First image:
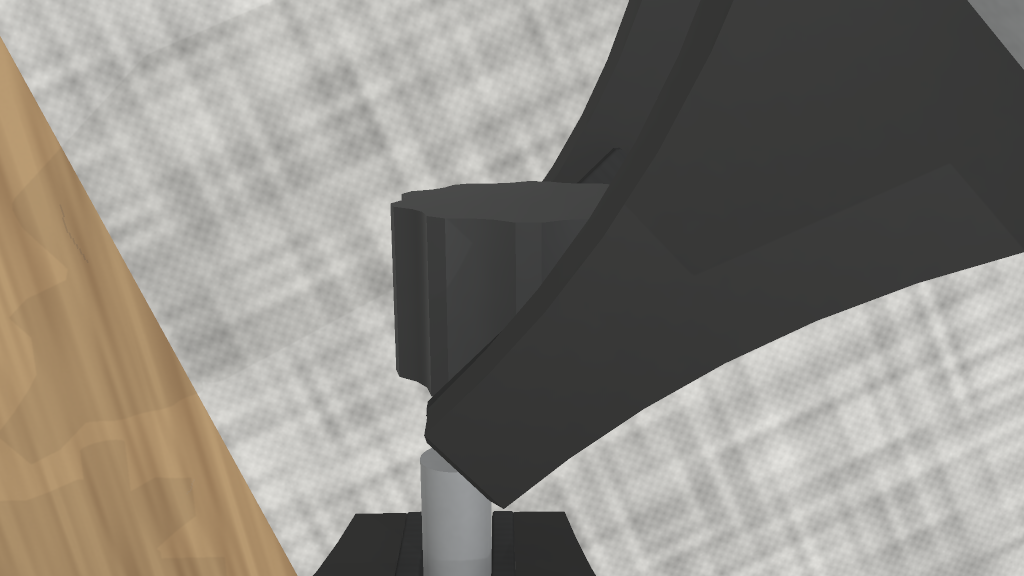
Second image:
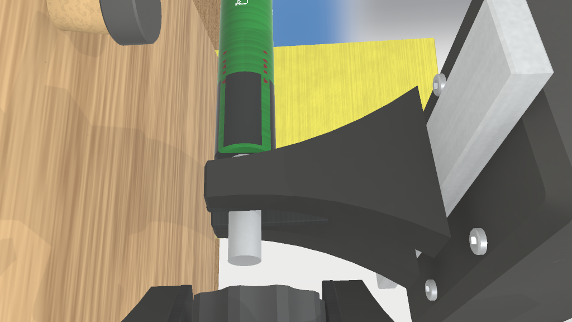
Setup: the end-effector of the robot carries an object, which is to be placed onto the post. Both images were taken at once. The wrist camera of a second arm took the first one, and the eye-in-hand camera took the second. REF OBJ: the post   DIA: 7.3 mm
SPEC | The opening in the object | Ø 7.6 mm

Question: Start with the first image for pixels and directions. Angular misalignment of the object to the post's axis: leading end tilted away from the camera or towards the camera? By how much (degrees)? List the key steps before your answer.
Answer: If it were straight, the object would be seen about 72° from end-on
It's seen about 72° from end-on
Its rear end leans 72 - 72 = 0°
=> 0°
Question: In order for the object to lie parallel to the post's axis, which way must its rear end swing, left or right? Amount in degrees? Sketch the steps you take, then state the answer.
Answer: Leading end at [533, 361]
10 mm back along its center line: [533, 261]
If it were straight, that would be at [533, 261]
The difference has a component of 0.0 px right
At about 10.45 px/mm, that's 0.0 / 10.45 = 0.0 mm
Its rear end leans asin(0.0 / 10) = 0° that way
=> 0°
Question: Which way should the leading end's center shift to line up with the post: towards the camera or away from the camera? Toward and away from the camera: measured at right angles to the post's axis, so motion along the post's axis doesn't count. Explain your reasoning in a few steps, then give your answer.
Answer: The first image: leading end at [533, 361], post at [455, 457]
The second image: leading end at [256, 303], post at [244, 260]
Let g be the gap along the axis, d the offset away from the first image's camera, and s the offset to the right in the first image
s ≈ 7.9 mm
In the first image it looks 9.0 mm out along the axis: 0.92 g + 0.4 d - 0.02 s = 9.0
In the second image it looks 2.3 mm across the axis (right is positive): -1.0 d - 0.07 s = 2.3
Solving: g = 11.2 mm, d = -2.9 mm
=> away
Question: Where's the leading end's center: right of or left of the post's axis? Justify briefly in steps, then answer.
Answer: Leading end at [533, 361], post at [455, 457]
Gap along the axis ≈ 11.2 mm
Pushed straight on, it lands at [533, 467]
Its miss has a component of 77.4 px right
Scale that way ≈ 9.8 px/mm
Offset = 77.4 / 9.8 = 7.9 mm
=> right
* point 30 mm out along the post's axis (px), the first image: [449, 166]
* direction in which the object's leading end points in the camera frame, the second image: [-0.04, -0.87, 0.49]
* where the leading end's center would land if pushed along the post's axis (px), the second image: [255, 248]
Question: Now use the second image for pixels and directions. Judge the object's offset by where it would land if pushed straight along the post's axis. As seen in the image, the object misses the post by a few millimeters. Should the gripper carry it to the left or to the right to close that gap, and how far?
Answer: To the left, 2.4 mm
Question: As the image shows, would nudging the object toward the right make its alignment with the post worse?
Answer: Yes
